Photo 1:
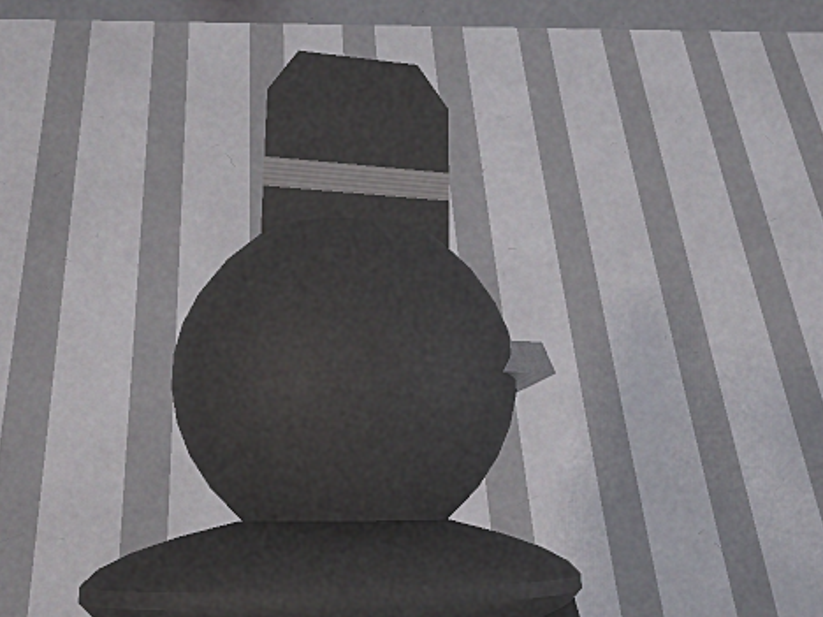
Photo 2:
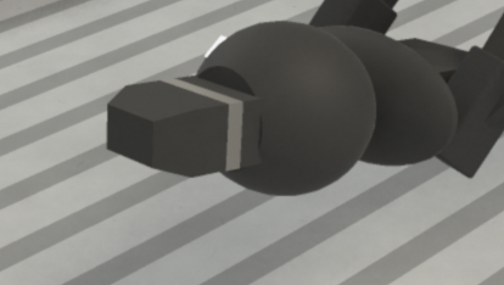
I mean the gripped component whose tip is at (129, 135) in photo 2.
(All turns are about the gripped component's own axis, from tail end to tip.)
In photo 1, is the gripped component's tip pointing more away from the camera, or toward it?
Away
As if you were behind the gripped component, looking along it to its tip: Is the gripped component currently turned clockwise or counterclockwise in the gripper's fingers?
Clockwise
